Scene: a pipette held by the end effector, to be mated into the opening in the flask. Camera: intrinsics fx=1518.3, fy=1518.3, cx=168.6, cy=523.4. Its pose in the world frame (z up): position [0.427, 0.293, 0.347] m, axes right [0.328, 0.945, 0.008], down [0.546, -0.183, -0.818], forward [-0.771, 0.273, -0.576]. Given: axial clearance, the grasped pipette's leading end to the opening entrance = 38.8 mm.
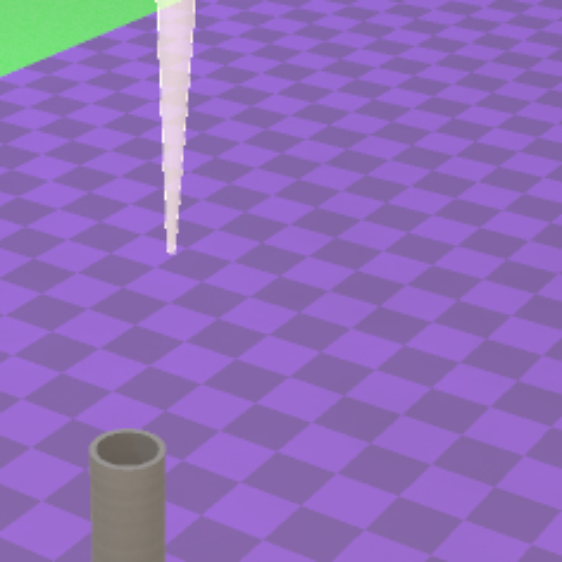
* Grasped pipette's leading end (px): (171, 252)
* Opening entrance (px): (127, 448)
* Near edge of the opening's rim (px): (127, 466)
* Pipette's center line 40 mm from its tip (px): (175, 32)
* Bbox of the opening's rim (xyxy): [96, 432, 159, 466]
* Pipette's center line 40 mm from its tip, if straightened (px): (173, 32)
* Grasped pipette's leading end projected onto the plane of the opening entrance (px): (169, 433)

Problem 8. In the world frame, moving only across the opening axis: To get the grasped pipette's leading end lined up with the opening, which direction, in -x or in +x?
+x

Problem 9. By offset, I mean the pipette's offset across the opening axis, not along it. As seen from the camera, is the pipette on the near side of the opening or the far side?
far

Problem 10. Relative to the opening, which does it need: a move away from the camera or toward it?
toward

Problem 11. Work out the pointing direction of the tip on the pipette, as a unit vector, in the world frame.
[-0.01, -0.01, -1.00]

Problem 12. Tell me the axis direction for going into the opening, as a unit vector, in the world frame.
[0.00, 0.00, -1.00]

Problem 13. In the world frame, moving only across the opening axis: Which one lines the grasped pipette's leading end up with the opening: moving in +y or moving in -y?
-y
